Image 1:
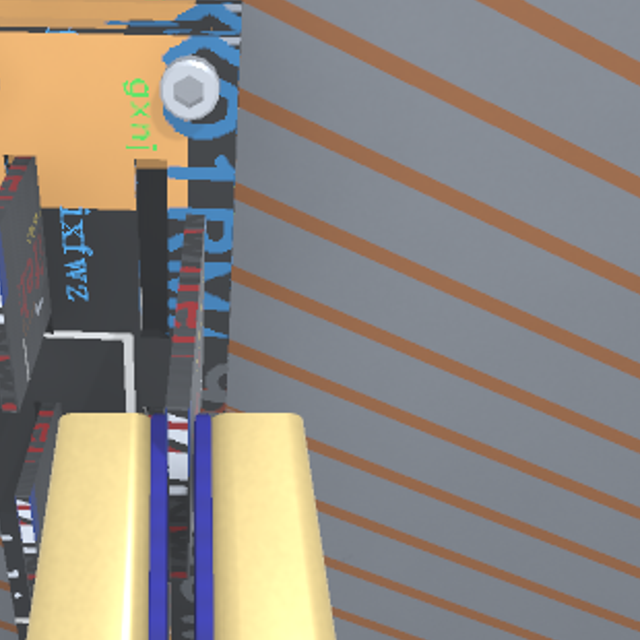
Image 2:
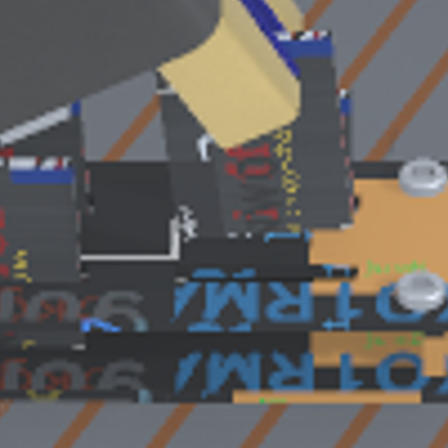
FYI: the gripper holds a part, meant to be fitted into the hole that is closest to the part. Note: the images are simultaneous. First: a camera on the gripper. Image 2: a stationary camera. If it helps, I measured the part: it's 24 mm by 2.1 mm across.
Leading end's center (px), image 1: [195, 302]
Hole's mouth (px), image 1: [152, 254]
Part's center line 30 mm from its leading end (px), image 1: [179, 487]
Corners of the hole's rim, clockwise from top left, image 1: [134, 158], [167, 159], [168, 338], [140, 337]
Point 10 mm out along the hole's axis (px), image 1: [145, 294]
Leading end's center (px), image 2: [266, 230]
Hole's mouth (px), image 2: [265, 274]
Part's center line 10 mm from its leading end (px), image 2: [258, 172]
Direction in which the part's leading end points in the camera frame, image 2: [0.10, 0.70, 0.70]
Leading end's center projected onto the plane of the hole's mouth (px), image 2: [268, 301]
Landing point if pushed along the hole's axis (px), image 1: [200, 251]
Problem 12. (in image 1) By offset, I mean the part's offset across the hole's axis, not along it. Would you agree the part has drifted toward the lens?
Yes
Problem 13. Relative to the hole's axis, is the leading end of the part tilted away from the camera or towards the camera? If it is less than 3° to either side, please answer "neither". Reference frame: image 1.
Towards
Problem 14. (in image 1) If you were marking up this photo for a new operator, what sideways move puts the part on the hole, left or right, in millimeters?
Left, 6.0 mm
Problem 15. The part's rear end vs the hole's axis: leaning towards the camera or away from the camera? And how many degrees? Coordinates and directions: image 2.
0°
